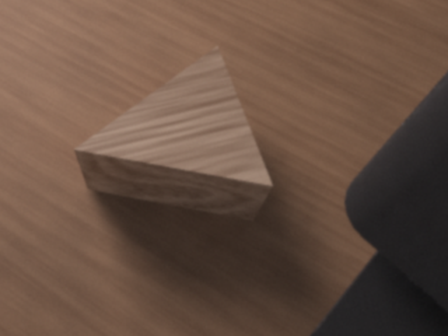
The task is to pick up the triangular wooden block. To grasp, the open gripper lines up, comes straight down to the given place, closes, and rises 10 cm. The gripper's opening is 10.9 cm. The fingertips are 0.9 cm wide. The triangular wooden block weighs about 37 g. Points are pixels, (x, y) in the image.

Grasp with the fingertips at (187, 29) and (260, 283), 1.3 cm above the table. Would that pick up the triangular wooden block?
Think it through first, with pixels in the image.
Way in: clear.
The fingers overlap it by 2.4 cm from their tips.
Width at the pads: 5.5 cm
Once gripped, the pads press on it head-on.
Weight: about 37 g
Center of mass: (185, 146), 1.7 cm horizontally from the middle of where it's gripped
The pads can hold that.
Answer: Yes.
